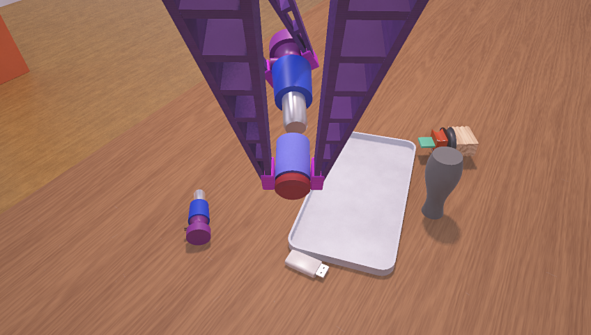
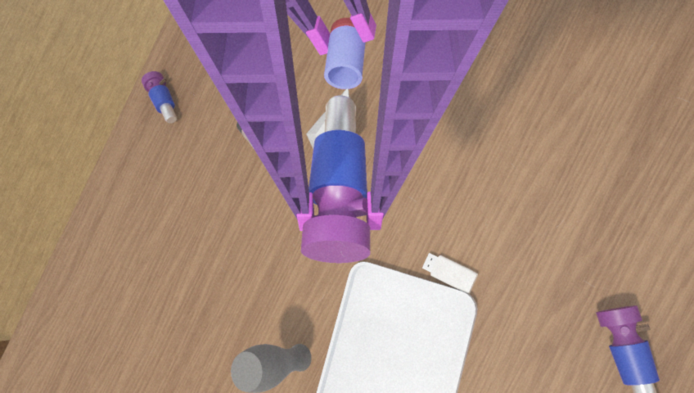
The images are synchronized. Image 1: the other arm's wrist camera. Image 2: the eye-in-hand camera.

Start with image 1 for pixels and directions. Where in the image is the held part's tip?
[295, 128]

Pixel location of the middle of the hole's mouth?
[293, 143]

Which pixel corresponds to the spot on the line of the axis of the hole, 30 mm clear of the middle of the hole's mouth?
[293, 100]

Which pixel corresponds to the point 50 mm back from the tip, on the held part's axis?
[291, 66]

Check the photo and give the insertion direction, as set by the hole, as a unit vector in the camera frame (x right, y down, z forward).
[-0.01, 0.83, -0.56]

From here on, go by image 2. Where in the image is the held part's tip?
[341, 103]

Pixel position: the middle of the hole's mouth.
[343, 76]

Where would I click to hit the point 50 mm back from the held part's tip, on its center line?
[337, 204]

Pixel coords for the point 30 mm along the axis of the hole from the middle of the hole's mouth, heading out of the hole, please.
[336, 132]

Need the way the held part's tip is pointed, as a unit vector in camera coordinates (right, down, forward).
[0.03, -0.90, 0.44]

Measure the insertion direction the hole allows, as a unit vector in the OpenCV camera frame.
[0.09, -0.89, 0.44]

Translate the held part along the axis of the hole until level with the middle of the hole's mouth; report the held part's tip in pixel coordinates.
[343, 81]

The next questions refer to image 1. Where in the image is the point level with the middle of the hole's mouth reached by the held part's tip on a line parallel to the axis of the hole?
[295, 146]

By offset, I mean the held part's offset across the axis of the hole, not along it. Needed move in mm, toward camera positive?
3.1 mm

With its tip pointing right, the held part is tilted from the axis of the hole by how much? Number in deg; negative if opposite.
3

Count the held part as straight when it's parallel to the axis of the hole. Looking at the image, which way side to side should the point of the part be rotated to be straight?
Left

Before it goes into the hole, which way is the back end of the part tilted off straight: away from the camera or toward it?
The back end is tilted 2° away from the camera.

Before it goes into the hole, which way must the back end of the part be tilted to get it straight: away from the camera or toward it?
The back end must be tilted 2° toward the camera.

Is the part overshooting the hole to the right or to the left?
right

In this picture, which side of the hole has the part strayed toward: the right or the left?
It has strayed toward the right.
